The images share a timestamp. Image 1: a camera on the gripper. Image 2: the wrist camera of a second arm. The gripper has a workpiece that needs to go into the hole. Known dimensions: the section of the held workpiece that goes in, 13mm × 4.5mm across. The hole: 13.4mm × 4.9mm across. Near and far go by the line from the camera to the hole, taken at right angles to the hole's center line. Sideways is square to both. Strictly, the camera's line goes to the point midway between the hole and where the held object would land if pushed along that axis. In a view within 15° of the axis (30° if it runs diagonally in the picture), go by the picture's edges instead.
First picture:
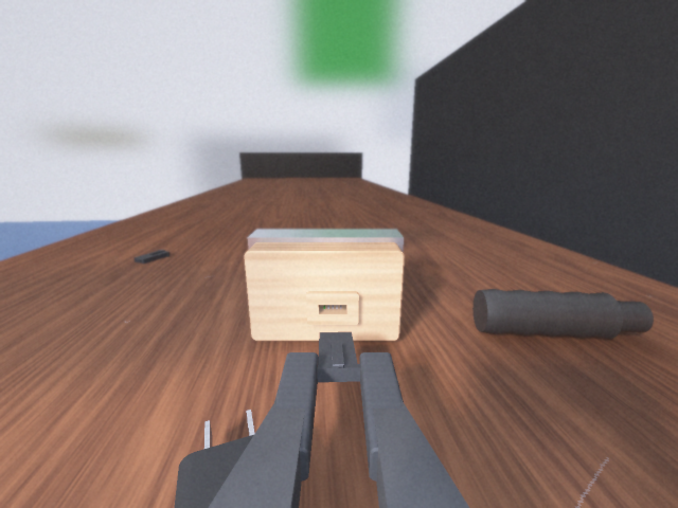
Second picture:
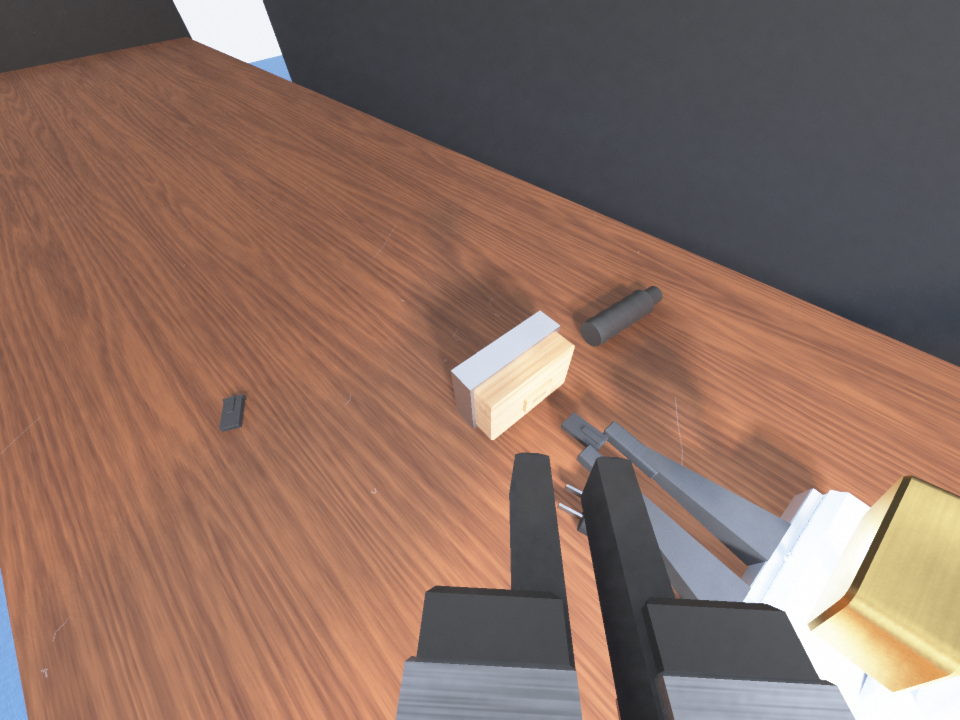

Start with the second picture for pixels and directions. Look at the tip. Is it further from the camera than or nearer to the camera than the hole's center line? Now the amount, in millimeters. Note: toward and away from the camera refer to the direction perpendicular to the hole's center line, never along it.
further, 0.8 mm
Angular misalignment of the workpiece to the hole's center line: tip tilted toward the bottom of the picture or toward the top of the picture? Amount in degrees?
down, 4 degrees
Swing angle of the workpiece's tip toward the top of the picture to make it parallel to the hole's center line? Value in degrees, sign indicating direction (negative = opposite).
4
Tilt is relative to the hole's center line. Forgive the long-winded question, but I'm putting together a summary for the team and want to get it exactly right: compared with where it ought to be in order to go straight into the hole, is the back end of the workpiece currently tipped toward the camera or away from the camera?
Toward
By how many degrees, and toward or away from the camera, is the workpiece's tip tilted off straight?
3 degrees, away from the camera.
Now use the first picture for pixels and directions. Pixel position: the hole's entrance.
(332, 309)
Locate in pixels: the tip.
(335, 336)
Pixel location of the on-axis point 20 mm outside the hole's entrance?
(331, 331)
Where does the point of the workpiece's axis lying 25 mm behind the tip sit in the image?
(338, 372)
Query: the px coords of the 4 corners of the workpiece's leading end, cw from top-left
(319, 332), (351, 331), (351, 341), (319, 342)
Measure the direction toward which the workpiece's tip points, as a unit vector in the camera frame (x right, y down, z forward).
[-0.04, -0.21, 0.98]
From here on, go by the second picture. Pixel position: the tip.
(567, 419)
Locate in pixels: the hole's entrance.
(539, 397)
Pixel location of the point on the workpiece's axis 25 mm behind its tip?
(599, 444)
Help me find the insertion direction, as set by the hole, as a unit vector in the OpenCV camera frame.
[-0.65, -0.60, 0.47]
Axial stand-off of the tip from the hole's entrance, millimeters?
24.0 mm
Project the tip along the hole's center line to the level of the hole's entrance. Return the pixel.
(540, 395)
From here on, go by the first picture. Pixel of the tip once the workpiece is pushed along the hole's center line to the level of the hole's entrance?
(336, 309)
